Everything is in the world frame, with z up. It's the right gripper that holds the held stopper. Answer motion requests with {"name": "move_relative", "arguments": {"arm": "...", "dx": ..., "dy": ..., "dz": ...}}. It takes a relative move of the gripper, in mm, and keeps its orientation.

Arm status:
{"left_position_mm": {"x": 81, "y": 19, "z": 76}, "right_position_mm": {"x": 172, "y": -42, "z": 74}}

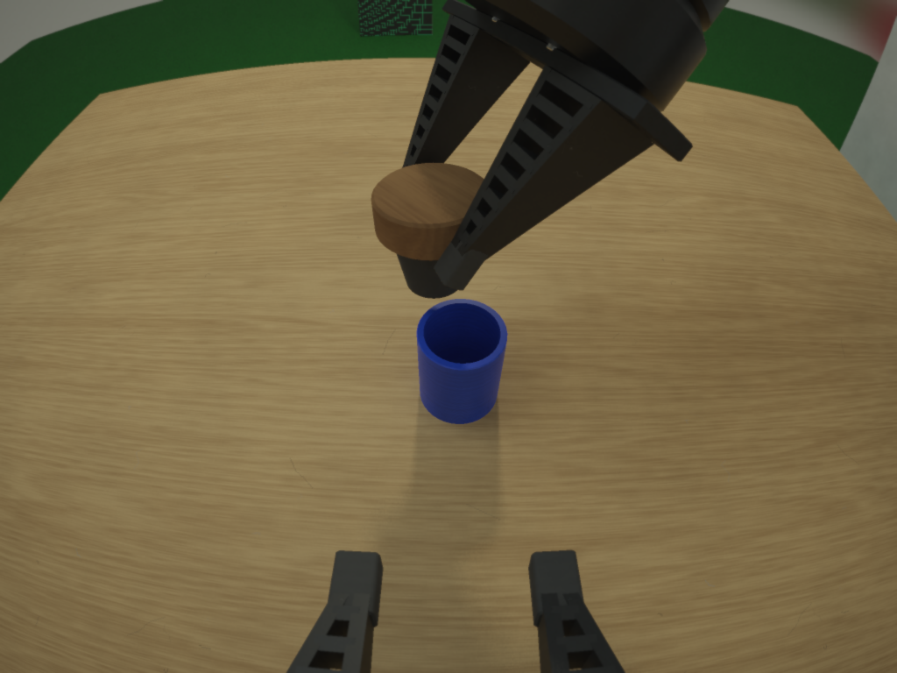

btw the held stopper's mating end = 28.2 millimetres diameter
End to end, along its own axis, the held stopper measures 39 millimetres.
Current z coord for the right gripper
74
